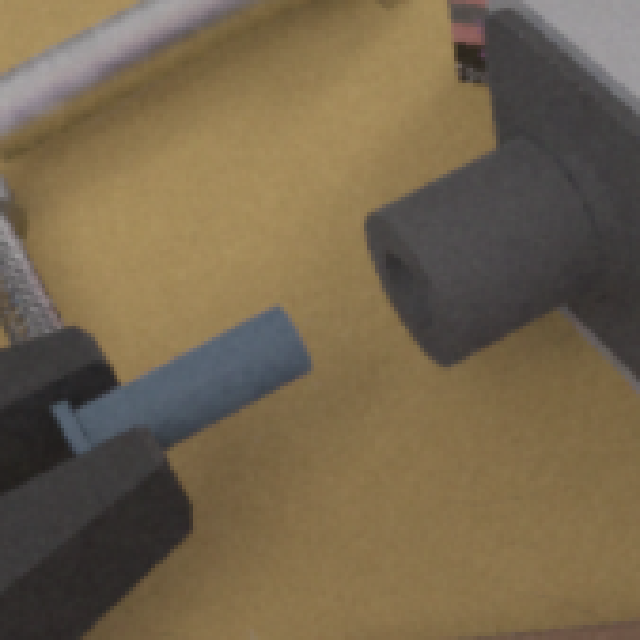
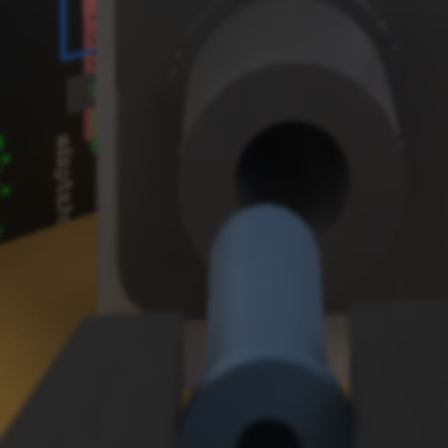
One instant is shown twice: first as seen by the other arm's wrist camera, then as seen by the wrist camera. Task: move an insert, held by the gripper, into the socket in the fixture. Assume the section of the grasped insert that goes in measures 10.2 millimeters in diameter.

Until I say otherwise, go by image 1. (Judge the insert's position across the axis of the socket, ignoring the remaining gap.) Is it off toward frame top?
Yes
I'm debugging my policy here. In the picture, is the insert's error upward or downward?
Upward
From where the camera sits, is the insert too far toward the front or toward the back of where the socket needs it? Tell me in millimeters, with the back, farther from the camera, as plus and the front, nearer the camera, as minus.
+2.7 mm
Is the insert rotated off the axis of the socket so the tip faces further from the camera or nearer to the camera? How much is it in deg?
0°
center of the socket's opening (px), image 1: [408, 291]
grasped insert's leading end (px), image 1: [293, 338]
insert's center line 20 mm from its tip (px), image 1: [163, 407]
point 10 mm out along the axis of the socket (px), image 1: [344, 324]
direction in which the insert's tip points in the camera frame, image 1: [0.80, -0.45, 0.40]
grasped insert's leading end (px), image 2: [264, 262]
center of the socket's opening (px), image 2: [292, 182]
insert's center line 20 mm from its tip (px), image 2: [266, 368]
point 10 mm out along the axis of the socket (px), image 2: [294, 222]
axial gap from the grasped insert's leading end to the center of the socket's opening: 16.5 mm
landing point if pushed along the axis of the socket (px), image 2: [263, 192]
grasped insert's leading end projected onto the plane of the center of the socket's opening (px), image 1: [398, 282]
